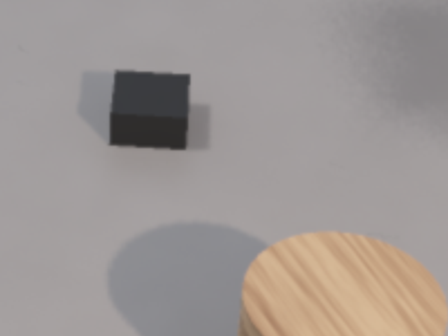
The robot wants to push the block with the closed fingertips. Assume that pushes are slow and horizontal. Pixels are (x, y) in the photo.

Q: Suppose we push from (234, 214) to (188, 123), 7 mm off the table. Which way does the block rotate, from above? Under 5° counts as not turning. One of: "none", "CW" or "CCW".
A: CCW
